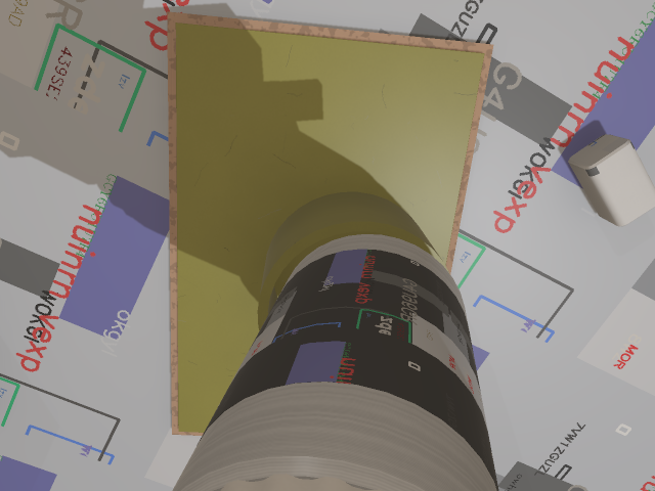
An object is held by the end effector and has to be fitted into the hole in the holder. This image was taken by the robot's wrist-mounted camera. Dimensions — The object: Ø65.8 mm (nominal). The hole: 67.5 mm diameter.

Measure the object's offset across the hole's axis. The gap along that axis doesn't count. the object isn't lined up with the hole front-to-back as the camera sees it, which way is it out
forward, toward the camera
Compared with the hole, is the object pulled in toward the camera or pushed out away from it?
Pulled in
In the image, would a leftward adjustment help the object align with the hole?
Yes
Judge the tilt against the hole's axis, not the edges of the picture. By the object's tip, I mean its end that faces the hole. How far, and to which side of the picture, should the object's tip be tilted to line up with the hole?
12° to the left
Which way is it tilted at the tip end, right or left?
right
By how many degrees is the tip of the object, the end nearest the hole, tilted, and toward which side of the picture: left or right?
12° to the right
